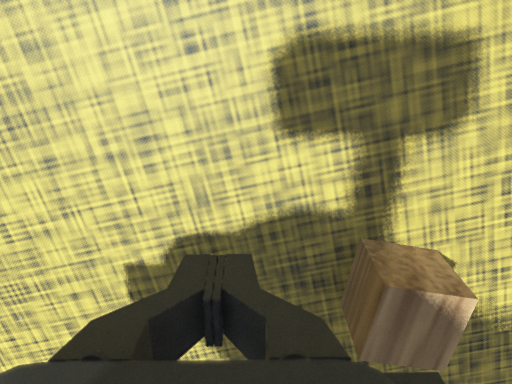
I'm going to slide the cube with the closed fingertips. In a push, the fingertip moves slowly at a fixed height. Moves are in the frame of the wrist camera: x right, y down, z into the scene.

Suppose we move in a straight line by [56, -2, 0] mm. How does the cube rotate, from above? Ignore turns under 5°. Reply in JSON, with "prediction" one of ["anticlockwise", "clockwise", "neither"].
{"prediction": "clockwise"}

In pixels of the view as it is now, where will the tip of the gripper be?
[407, 268]

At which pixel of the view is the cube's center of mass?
[400, 301]

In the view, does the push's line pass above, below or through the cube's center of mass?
Above it

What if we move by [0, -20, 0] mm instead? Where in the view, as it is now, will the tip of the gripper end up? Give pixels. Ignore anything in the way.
[219, 209]

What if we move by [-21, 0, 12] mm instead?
[157, 267]
